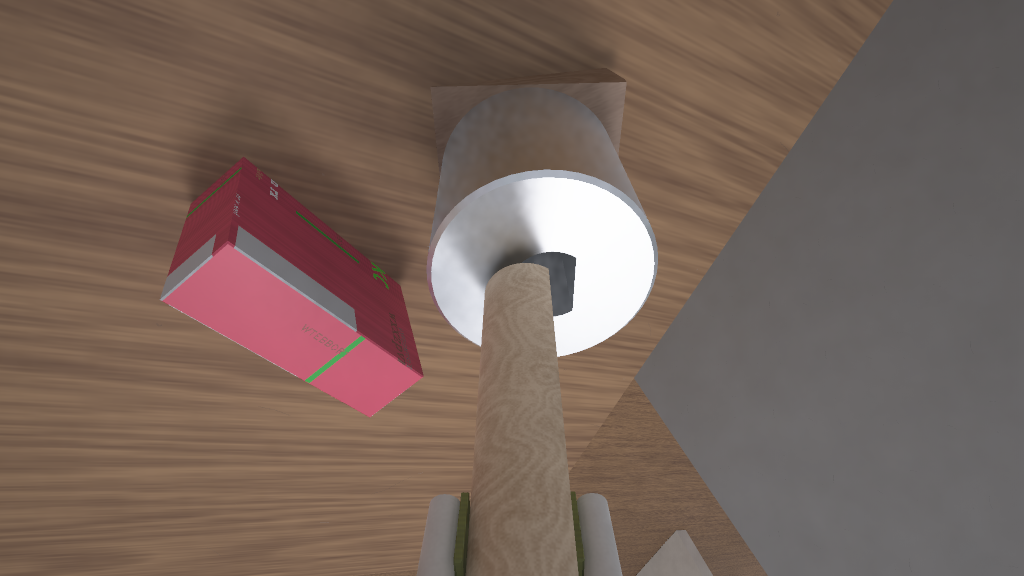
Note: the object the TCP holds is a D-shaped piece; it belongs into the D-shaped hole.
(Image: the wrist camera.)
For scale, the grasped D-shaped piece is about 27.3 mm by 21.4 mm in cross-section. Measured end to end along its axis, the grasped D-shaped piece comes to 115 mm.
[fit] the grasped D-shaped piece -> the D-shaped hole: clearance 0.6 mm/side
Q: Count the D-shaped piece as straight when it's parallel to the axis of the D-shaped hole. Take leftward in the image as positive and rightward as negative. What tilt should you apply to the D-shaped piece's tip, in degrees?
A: 2°

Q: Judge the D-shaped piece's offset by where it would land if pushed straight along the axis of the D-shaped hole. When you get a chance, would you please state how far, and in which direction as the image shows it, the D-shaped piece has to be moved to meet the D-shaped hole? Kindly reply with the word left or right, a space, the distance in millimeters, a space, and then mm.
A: right 9.1 mm

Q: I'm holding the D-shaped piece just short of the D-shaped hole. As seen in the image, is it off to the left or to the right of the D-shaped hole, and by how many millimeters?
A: To the left, 9.1 mm

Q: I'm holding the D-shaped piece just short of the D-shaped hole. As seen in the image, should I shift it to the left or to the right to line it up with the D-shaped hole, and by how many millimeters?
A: To the right, 9.1 mm
